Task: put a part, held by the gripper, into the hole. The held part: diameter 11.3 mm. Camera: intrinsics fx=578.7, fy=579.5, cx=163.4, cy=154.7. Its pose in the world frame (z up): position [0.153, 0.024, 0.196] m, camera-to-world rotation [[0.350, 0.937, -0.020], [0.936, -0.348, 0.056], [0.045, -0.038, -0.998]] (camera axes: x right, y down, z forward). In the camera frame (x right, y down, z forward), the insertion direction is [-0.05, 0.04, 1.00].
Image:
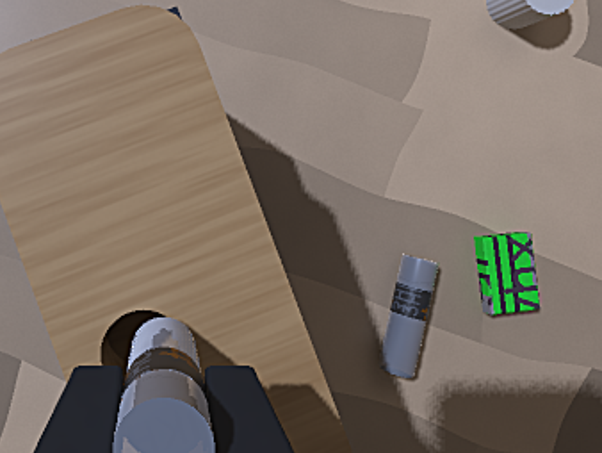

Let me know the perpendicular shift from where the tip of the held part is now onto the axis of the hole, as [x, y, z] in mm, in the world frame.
[-0.4, -3.7, 0.0]
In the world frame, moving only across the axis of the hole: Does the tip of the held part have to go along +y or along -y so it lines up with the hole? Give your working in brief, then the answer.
Move right ≈ -3.7 mm, along [0.26, 0.97, 0.00]
Move to the far side ≈ 0.6 mm, along [0.97, -0.26, 0.00]
y: -3.7 × 0.97 + 0.6 × -0.26 = -3.7 mm
Answer: -y
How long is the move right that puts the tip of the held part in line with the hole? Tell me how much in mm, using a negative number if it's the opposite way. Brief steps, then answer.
Tip at (163, 347), hole at (143, 353)
Gap along the axis ≈ 0.4 mm
Pushed straight in, it lands at (163, 347)
Its miss has a component of 21.0 px right
Scale that way ≈ 5.66 px/mm
Offset = 21.0 / 5.66 = 3.7 mm
Answer: -3.7
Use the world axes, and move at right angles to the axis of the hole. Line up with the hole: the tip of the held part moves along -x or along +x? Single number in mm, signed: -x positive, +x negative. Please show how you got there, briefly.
Move right ≈ -3.7 mm, along [0.26, 0.97, 0.00]
Move to the far side ≈ 0.6 mm, along [0.97, -0.26, 0.00]
x: -3.7 × 0.26 + 0.6 × 0.97 = -0.4 mm
Answer: +0.4
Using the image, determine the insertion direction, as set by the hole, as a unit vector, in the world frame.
[0.00, 0.00, -1.00]
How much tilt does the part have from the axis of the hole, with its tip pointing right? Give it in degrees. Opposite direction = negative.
+3
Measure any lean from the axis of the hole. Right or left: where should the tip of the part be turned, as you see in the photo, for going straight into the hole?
left
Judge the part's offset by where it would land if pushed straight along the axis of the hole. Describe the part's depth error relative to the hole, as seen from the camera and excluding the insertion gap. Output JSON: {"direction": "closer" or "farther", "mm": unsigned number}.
{"direction": "closer", "mm": 0.6}
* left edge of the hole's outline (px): (100, 357)
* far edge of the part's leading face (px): (166, 377)
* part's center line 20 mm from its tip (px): (163, 389)
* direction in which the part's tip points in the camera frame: [0.00, 0.04, 1.00]
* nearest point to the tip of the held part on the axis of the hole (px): (143, 353)
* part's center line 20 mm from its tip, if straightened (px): (170, 389)
